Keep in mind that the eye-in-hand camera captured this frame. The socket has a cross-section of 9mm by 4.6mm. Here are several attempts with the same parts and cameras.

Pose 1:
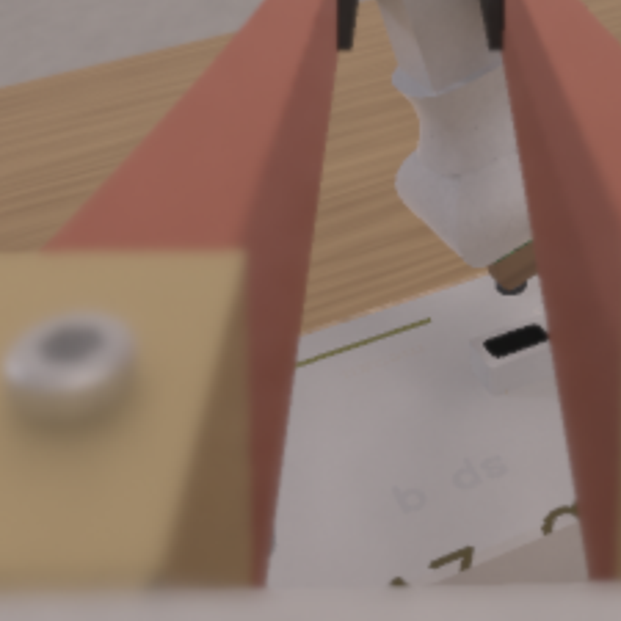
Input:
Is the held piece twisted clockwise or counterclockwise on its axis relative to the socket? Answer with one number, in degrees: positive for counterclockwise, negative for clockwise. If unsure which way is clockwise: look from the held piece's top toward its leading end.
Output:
3
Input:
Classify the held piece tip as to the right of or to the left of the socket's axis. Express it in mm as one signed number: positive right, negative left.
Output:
2
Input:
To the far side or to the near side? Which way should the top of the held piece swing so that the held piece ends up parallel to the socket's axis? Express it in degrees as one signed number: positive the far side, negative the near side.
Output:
4
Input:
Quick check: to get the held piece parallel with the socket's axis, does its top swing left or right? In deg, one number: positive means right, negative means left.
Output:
12
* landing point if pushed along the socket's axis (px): [528, 352]

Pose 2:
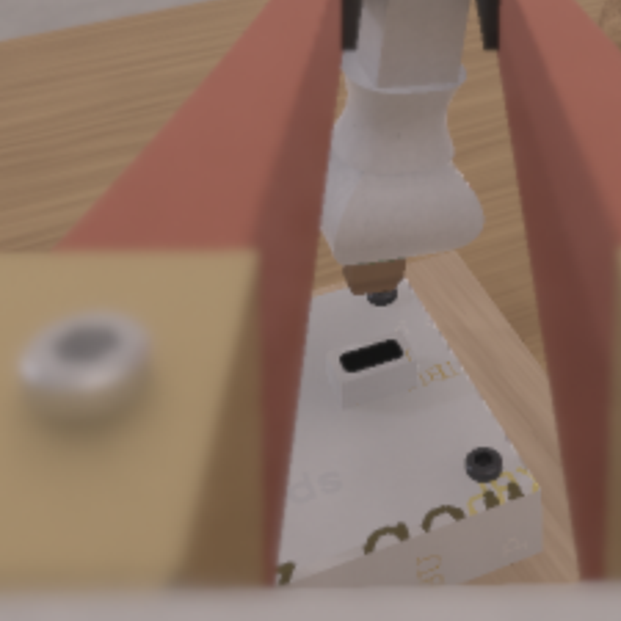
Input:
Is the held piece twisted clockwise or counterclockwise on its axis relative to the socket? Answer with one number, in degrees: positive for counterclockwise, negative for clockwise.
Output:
0
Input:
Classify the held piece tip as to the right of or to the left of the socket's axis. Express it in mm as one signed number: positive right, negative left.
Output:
1
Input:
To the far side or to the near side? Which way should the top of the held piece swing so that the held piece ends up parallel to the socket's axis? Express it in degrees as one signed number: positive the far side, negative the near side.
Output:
2
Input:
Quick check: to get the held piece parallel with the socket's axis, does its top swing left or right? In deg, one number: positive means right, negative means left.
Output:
-10
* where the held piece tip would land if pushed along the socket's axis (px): [377, 385]

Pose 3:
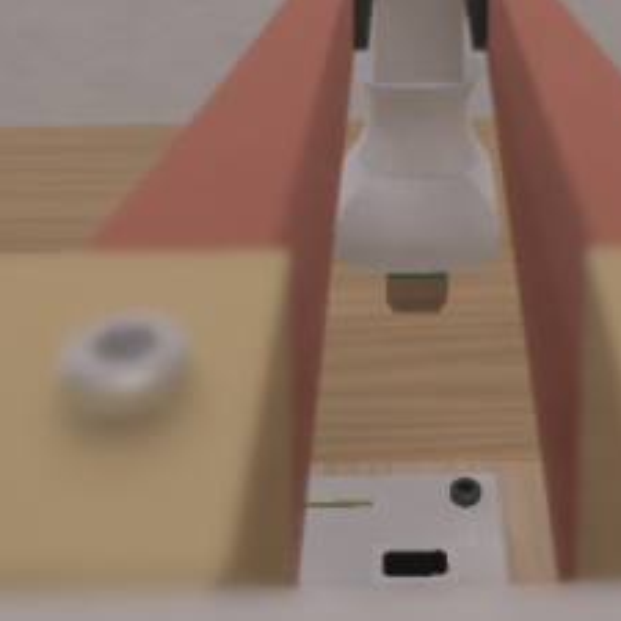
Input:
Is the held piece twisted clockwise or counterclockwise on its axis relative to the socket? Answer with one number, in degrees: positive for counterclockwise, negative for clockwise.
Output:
0
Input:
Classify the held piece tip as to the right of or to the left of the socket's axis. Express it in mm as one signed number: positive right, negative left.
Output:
0
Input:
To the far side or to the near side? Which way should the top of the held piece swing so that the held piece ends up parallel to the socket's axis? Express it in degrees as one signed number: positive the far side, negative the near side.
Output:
0
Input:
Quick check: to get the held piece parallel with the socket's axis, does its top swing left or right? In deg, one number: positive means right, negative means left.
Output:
0
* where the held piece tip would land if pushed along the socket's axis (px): [414, 563]

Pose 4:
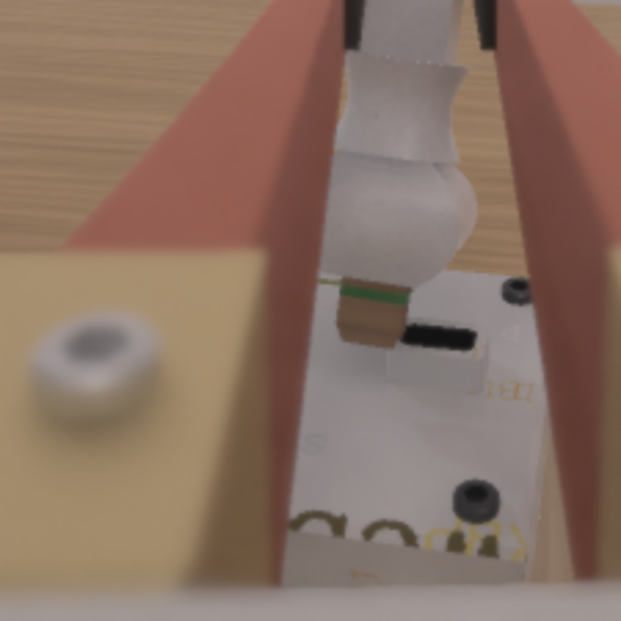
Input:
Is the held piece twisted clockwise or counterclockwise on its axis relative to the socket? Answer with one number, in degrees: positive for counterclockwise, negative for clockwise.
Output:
1
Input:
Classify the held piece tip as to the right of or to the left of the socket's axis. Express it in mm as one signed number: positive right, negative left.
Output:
-8
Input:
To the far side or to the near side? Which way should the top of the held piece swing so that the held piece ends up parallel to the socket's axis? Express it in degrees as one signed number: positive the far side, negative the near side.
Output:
-19
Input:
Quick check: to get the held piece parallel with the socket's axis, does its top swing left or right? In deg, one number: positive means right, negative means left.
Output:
-7
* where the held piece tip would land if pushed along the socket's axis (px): [368, 353]

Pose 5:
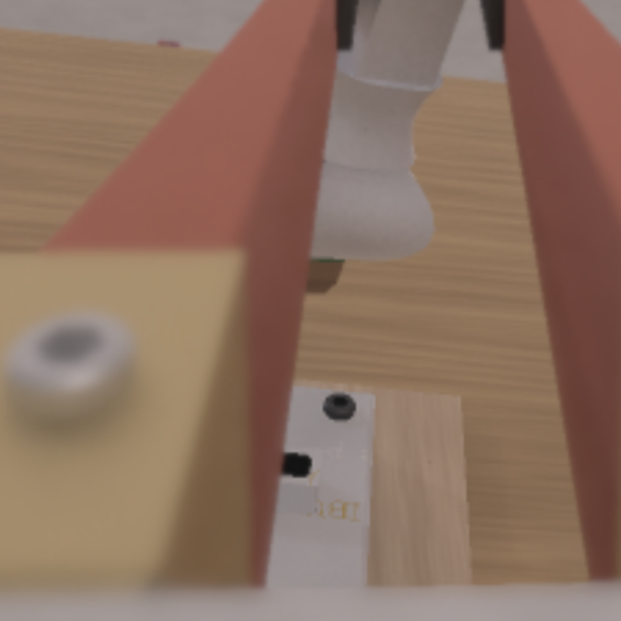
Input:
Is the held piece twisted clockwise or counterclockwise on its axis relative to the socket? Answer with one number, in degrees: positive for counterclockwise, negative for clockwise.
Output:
22
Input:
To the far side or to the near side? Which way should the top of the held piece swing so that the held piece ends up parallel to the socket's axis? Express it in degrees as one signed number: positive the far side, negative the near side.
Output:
1
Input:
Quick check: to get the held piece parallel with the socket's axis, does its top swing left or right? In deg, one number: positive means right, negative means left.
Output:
-11
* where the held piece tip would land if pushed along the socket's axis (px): [277, 473]
